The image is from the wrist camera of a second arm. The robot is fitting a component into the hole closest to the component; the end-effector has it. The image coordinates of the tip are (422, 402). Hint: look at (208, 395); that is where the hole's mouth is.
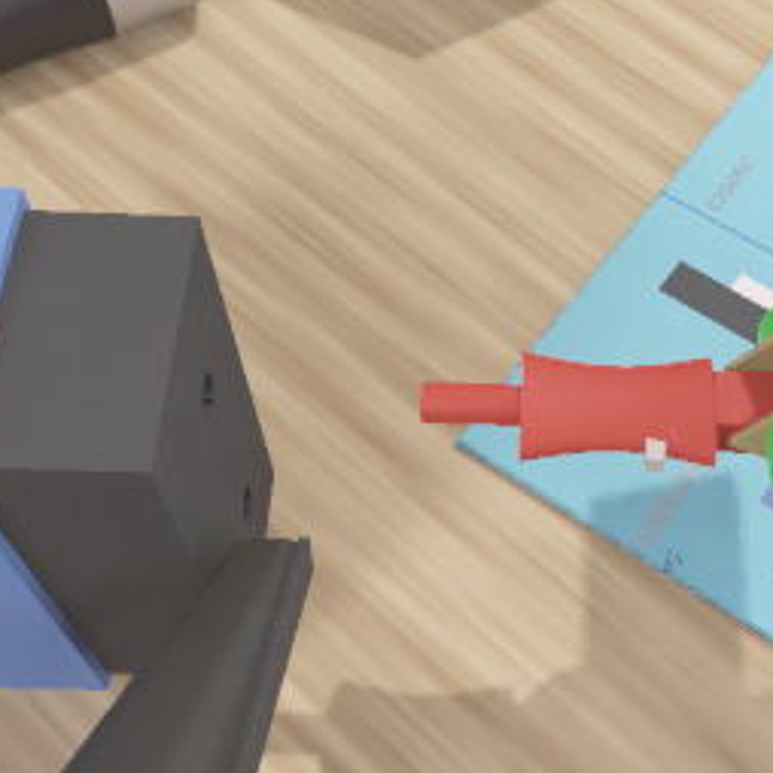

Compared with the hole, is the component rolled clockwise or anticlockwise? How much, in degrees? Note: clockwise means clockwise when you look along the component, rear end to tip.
Can't tell exactly from this view: probably between 18° clockwise and 12° anticlockwise. I'd look again from closer, or from another side.
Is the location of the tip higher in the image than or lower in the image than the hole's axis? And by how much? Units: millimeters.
0.0 mm
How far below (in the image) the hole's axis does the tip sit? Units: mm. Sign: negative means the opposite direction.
0.0
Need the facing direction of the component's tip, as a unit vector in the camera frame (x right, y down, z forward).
[-1.00, -0.03, -0.04]
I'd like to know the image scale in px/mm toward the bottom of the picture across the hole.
9.9
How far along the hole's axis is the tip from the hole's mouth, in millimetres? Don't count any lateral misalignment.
21.5 mm
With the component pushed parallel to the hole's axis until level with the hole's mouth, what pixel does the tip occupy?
(208, 395)
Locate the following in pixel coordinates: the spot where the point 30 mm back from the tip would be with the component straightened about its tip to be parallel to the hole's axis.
(714, 411)
